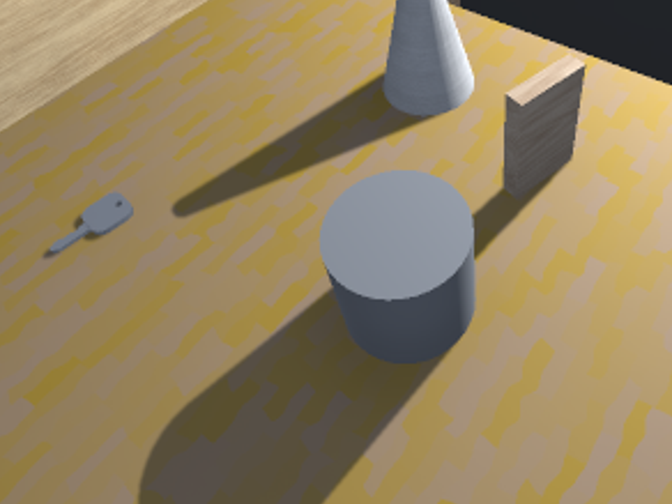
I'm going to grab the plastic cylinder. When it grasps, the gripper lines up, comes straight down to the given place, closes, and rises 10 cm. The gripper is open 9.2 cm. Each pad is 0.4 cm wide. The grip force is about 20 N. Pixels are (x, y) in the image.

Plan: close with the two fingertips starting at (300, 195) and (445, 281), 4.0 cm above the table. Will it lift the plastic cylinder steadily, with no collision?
No
